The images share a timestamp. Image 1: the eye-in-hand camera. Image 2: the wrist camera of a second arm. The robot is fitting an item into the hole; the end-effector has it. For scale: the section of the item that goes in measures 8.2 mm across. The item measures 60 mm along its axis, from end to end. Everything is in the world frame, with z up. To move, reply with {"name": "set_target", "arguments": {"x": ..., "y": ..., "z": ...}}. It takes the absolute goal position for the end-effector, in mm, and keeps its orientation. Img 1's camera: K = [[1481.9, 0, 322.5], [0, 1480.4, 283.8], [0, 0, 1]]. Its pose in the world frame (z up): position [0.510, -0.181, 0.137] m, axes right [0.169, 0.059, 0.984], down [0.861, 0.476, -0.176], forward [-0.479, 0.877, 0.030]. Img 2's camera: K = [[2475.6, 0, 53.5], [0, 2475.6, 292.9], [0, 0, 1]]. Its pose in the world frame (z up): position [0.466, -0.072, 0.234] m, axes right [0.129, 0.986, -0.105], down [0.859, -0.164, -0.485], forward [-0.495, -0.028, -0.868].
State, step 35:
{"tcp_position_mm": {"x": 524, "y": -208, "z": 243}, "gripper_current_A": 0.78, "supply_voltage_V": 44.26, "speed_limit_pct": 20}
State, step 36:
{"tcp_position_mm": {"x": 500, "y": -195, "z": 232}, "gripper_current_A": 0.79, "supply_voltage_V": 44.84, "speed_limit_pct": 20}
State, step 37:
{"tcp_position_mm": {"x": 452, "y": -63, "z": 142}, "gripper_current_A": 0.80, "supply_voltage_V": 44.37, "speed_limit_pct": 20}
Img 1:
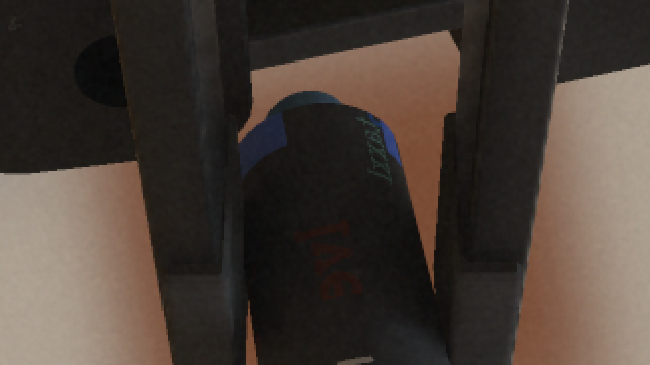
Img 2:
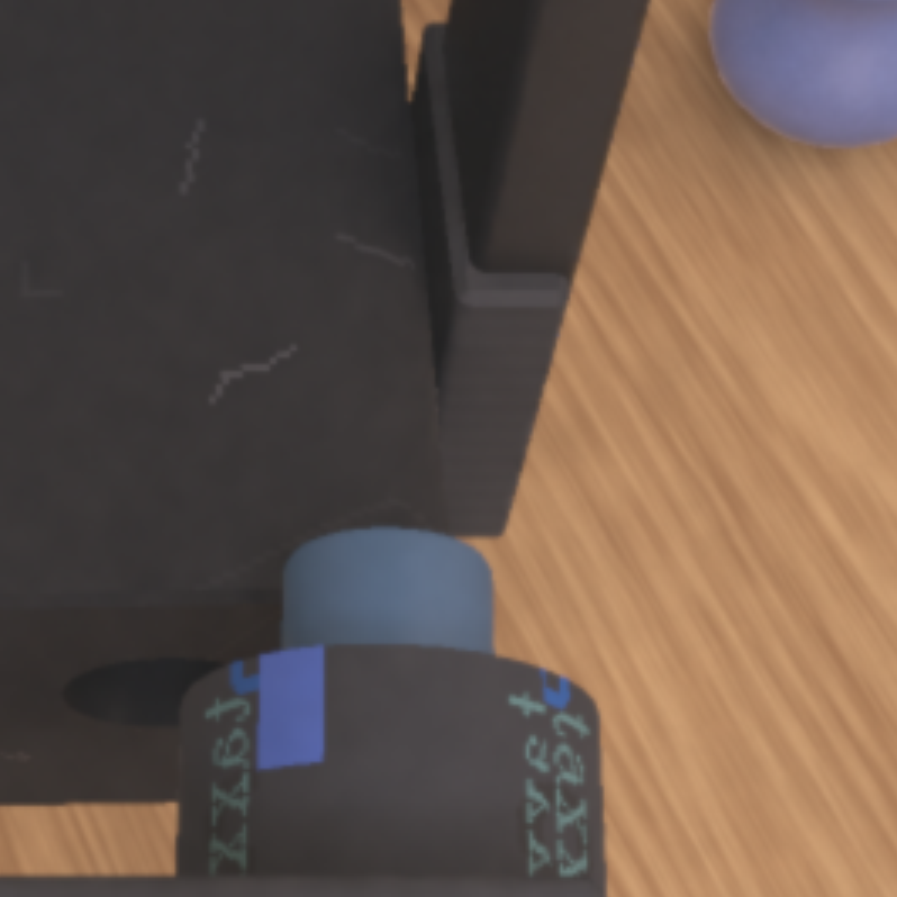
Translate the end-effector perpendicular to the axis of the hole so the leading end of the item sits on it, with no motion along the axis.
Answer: {"name": "set_target", "arguments": {"x": 451, "y": -73, "z": 126}}
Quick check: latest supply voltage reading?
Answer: 44.37 V
